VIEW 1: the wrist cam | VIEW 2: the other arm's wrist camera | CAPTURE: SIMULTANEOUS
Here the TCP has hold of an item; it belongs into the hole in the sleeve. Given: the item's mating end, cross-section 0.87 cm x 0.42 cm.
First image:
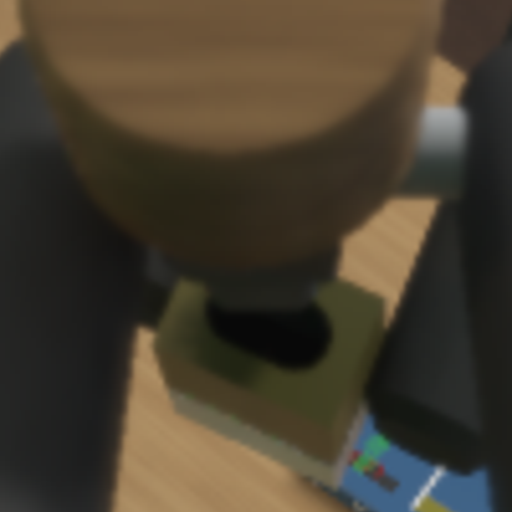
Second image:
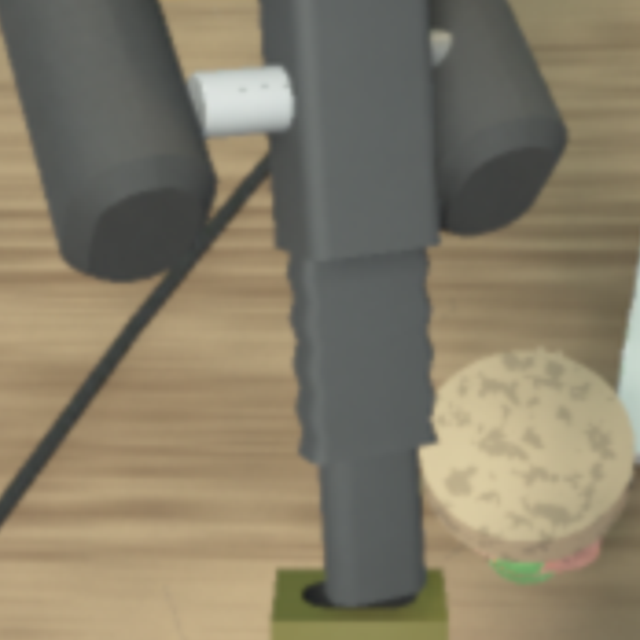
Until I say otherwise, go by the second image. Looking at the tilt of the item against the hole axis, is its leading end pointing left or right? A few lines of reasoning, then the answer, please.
Leading end at [376, 591]
30 mm back along its center line: [356, 233]
If it were straight, that would be at [377, 237]
The difference has a component of 21.7 px left
At about 12.72 px/mm, that's 21.7 / 12.72 = 1.7 mm
Its rear end leans asin(1.7 / 30) = 3° that way, so its leading end points right
Answer: Right
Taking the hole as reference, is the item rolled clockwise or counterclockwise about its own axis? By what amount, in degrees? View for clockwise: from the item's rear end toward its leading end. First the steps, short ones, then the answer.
Across its leading end, its midline runs from [331, 601] to [421, 582]
Matched to the hole, that would run from [327, 594] to [426, 589]
So it's rolled about 23° counterclockwise
Answer: Counterclockwise, 23 degrees
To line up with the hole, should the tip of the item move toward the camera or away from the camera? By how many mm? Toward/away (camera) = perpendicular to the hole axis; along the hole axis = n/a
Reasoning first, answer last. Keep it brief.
The second image: leading end at [376, 591], hole at [359, 594]
The first image: leading end at [262, 281], hole at [268, 320]
Let g be the gap along the axis, d the offset away from the second image's camera, and s the offset to the right in the second image
s ≈ 1.4 mm
In the second image it looks 0.2 mm out along the axis: 0.9 g + 0.43 d = 0.2
In the first image it looks 2.8 mm out along the axis: 0.24 g - 0.8 d + 0.56 s = 2.8
Solving: g = 1.2 mm, d = -2.1 mm
Answer: Away, 2.1 mm
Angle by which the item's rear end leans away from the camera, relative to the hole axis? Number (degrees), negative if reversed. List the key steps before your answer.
If it were straight, the item would be seen about 65° from end-on
It's seen about 68° from end-on
Its rear end leans 68 - 65 = 3° away from the camera, so its leading end points toward the camera
Answer: 3
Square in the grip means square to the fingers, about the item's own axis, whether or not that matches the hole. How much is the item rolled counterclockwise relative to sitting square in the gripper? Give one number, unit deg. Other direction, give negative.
0
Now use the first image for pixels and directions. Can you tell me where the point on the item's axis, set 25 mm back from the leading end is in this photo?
[254, 209]
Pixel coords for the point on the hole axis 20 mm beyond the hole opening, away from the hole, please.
[255, 244]
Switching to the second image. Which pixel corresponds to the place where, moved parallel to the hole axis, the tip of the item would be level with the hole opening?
[376, 605]
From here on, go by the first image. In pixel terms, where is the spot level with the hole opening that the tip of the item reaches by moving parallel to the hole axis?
[262, 285]
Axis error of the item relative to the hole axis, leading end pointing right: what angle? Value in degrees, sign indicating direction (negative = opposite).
-1
